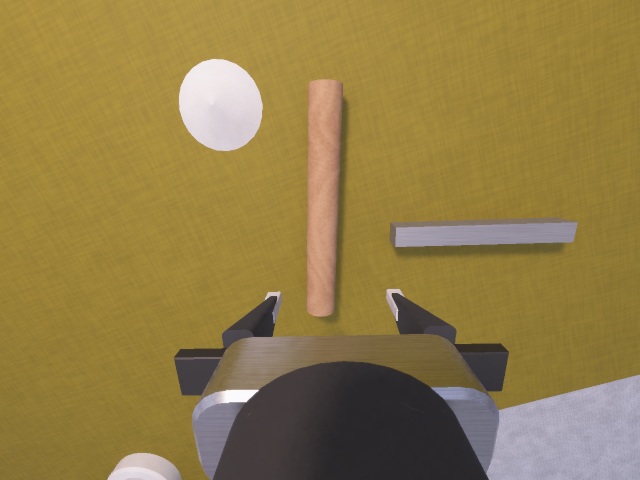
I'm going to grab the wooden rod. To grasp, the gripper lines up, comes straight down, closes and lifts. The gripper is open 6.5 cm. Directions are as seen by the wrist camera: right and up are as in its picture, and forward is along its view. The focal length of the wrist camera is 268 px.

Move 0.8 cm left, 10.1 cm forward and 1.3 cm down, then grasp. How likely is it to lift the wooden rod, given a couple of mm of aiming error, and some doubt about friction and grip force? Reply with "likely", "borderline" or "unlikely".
likely

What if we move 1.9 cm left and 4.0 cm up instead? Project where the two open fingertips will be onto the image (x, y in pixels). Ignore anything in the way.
(252, 232) and (356, 229)

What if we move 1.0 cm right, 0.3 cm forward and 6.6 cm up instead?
(297, 191) and (400, 187)

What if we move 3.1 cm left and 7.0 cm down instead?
(233, 408) and (336, 407)

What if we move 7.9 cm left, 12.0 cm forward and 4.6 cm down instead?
(224, 315) and (284, 314)

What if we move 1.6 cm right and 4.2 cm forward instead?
(309, 285) and (393, 283)

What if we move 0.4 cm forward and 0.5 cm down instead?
(282, 303) and (384, 300)

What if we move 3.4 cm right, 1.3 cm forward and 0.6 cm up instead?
(334, 283) and (432, 280)

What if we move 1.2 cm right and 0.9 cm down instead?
(301, 311) and (405, 309)
